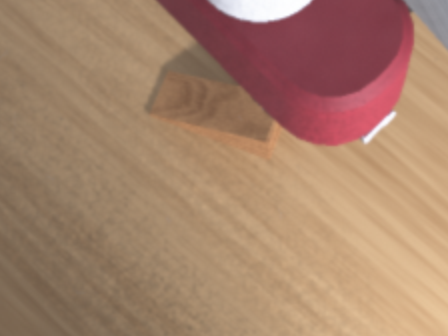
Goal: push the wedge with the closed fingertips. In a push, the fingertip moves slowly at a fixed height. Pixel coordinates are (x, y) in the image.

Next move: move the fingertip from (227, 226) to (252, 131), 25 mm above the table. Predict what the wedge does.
It slides, and turns counterclockwise by about 15° (seen from above).

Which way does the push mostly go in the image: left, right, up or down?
up
